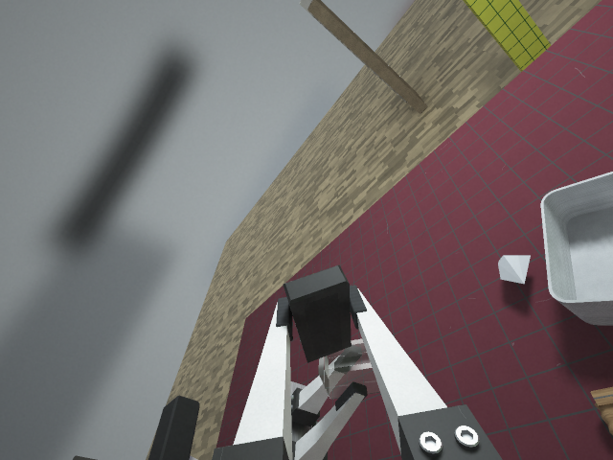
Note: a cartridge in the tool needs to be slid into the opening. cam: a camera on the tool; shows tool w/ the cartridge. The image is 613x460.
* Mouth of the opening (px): [348, 355]
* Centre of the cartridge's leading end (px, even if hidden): [326, 346]
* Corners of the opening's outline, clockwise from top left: [324, 349], [371, 341], [374, 361], [324, 369]
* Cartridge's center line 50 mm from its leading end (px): [318, 301]
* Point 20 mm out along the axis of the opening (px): [339, 331]
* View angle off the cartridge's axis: 23°
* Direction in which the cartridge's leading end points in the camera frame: [0.12, 0.69, 0.71]
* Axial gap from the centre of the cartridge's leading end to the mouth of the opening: 11 mm
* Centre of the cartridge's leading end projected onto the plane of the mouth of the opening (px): [331, 358]
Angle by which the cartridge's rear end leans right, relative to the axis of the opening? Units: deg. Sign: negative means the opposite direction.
6
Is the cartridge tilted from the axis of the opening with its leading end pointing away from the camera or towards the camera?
Away
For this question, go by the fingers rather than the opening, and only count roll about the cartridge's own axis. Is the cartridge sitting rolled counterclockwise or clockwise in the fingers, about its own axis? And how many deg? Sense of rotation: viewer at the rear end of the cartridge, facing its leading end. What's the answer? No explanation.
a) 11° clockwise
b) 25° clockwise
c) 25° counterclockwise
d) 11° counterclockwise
d
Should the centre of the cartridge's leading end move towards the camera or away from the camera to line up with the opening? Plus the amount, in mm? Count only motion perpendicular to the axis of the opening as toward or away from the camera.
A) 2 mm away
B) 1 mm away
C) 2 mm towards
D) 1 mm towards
C
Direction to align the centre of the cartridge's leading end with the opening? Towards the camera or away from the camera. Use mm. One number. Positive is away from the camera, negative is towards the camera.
-2
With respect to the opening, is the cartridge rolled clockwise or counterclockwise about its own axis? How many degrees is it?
Counterclockwise, 17°
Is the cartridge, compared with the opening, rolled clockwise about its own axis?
No
